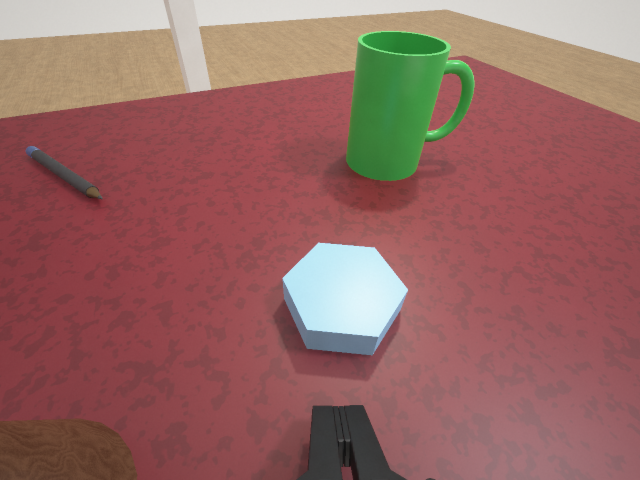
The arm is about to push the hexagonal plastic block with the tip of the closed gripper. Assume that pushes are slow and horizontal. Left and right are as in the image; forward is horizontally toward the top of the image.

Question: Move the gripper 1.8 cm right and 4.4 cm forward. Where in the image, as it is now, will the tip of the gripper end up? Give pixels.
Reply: (369, 326)

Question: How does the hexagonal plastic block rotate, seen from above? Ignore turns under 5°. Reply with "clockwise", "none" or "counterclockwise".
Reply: counterclockwise
